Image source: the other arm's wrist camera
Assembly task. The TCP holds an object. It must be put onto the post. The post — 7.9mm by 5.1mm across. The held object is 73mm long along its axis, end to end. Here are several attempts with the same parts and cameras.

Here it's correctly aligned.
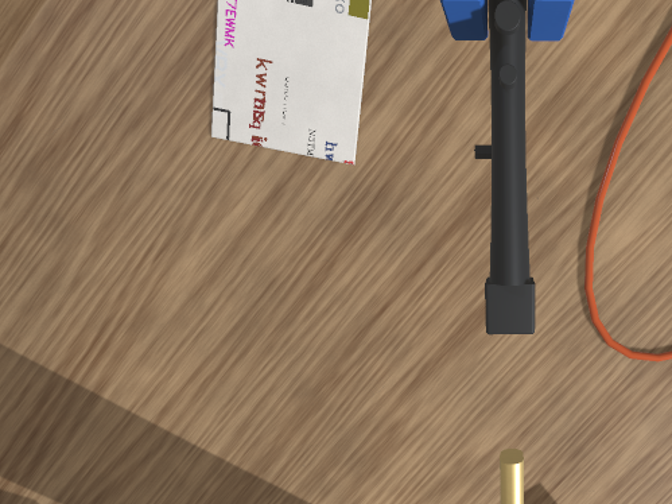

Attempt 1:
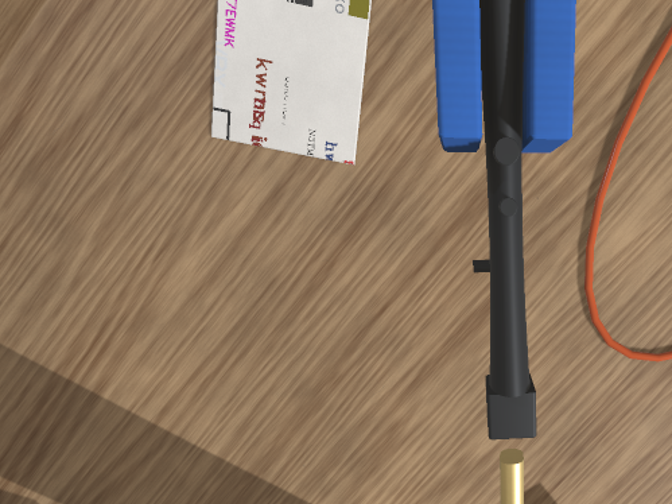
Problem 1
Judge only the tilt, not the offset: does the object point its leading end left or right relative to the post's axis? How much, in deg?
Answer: Right, 1°

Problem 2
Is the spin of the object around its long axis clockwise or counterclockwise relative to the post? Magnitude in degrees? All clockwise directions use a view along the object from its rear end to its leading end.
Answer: Counterclockwise, 4°

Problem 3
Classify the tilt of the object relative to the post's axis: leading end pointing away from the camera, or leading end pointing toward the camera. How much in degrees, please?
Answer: Away, 1°

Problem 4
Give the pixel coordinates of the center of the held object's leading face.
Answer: [510, 426]

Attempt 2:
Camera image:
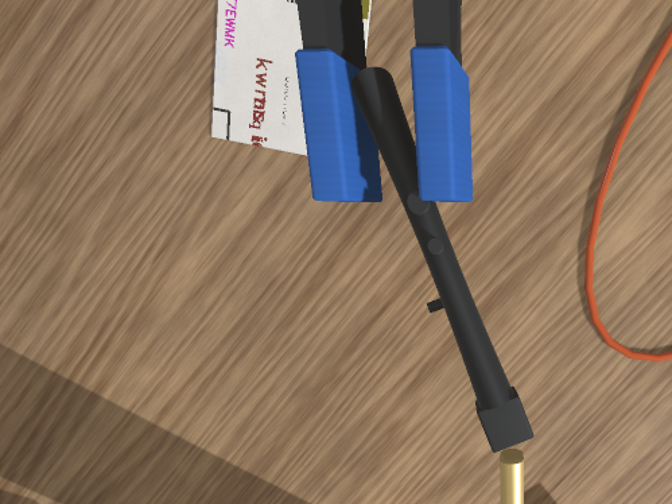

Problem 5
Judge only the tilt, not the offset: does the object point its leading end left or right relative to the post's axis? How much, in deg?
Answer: Right, 20°

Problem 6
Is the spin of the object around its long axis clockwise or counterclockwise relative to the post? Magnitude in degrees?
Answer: Counterclockwise, 6°

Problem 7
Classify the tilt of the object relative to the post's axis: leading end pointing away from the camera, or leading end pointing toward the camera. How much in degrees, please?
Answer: Toward, 5°

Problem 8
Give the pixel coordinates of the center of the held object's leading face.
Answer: [511, 437]

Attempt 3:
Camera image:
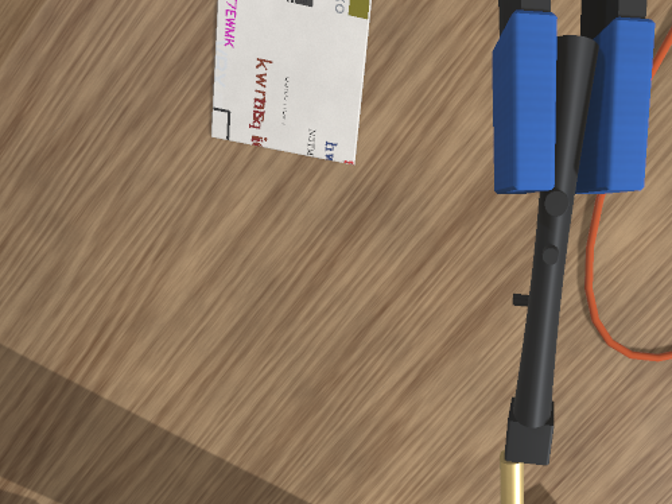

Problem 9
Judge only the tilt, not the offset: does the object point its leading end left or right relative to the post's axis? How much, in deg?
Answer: Left, 6°

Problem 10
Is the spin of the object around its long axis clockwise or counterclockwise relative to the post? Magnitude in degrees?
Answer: Clockwise, 4°

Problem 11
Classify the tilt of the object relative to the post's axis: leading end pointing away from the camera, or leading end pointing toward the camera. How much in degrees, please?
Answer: Away, 5°

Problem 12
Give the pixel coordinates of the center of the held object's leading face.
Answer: [527, 449]

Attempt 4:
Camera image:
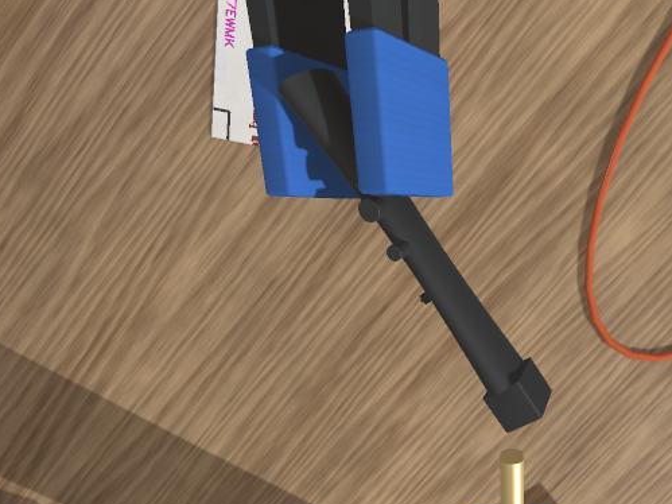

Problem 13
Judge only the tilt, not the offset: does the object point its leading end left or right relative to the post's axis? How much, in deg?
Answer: Right, 32°

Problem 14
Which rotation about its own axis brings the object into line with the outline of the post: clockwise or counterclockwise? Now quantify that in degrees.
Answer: Counterclockwise, 17°

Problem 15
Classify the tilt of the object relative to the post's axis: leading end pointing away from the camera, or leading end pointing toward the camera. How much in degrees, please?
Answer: Away, 2°

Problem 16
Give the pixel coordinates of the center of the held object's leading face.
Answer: [530, 411]

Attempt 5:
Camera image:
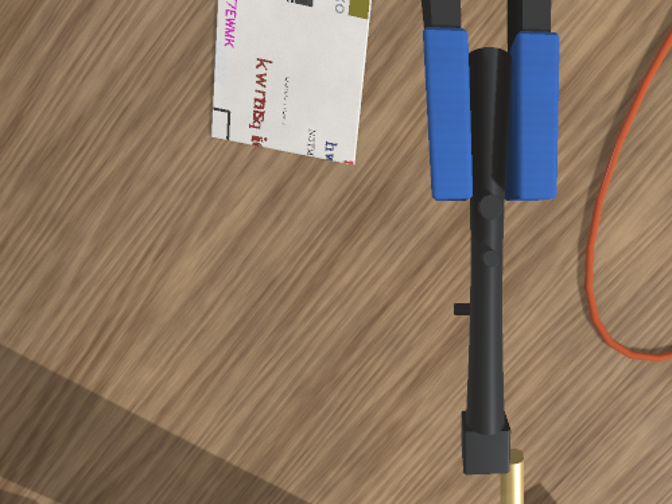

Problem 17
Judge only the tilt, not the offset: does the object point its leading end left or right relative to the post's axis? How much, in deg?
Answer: Left, 2°

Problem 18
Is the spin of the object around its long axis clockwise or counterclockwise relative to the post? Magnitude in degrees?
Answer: Counterclockwise, 7°

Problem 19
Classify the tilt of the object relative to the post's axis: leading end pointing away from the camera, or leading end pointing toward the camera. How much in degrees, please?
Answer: Toward, 1°

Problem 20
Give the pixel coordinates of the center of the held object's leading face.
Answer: [484, 461]

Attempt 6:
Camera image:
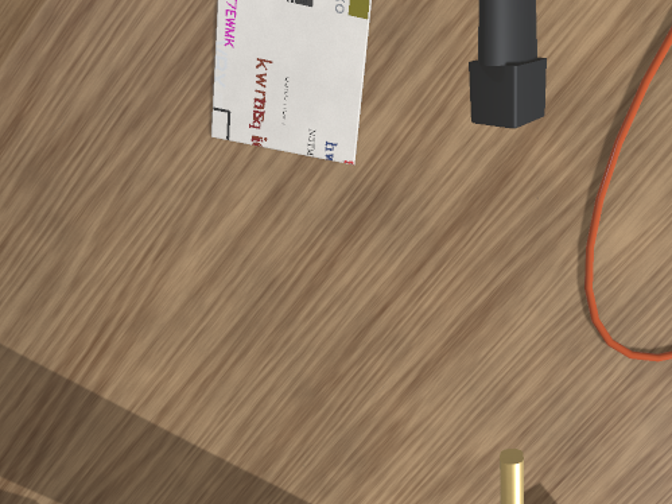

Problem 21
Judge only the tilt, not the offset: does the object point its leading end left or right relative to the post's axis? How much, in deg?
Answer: 0°

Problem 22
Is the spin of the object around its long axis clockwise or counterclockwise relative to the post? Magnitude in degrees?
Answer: Clockwise, 29°

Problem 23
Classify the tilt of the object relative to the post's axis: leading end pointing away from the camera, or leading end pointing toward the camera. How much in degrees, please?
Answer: Away, 20°

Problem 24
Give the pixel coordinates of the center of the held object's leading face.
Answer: [508, 119]

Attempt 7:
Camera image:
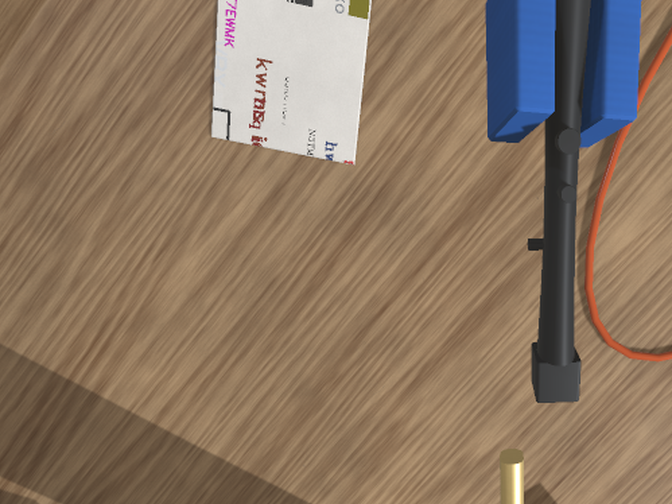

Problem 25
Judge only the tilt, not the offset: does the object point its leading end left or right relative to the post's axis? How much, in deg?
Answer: 0°

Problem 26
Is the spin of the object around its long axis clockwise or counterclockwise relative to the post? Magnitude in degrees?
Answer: Counterclockwise, 3°

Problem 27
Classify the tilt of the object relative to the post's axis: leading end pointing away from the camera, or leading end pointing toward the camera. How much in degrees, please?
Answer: Away, 7°

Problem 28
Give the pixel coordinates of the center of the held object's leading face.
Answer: [554, 390]
